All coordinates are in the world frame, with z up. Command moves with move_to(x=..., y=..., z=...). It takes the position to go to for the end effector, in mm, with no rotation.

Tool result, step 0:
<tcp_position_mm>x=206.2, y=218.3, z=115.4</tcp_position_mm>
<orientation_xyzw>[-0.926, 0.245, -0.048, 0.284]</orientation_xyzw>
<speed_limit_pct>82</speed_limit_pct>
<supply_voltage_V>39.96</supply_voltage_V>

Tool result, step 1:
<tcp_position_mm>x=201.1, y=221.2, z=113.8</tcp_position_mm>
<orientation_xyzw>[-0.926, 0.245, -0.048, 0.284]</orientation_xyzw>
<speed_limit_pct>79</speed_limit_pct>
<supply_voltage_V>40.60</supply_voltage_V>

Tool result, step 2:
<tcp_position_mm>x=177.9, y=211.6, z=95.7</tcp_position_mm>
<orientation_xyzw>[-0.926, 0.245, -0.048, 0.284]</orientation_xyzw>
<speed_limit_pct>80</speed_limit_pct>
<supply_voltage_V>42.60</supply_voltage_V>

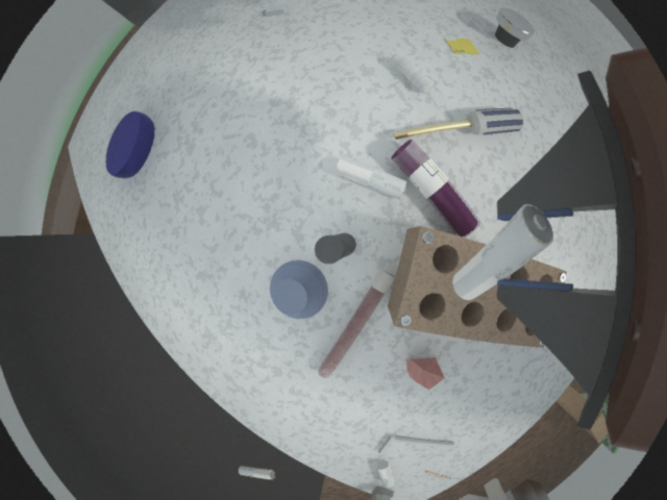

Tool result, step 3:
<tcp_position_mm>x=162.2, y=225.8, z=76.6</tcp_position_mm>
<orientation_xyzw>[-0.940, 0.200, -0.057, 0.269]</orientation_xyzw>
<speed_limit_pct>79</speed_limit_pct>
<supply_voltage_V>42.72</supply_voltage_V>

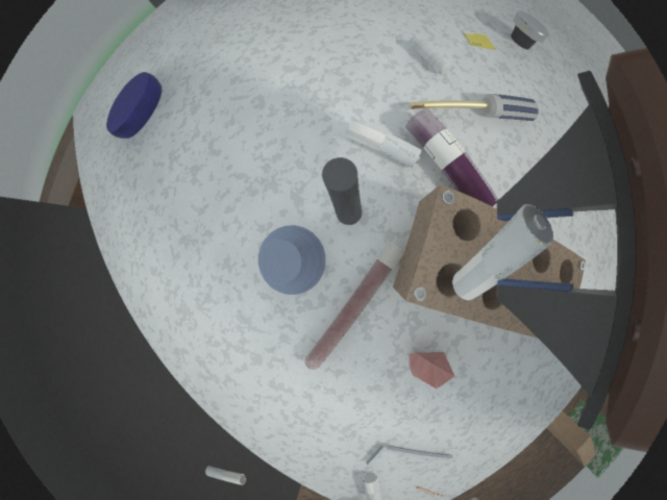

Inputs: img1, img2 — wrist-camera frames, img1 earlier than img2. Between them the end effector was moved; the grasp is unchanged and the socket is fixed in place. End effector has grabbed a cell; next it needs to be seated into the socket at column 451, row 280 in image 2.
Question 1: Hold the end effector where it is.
move_to(x=162.2, y=225.8, z=76.6)
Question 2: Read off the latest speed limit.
79%
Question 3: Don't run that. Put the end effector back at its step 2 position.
move_to(x=177.9, y=211.6, z=95.7)
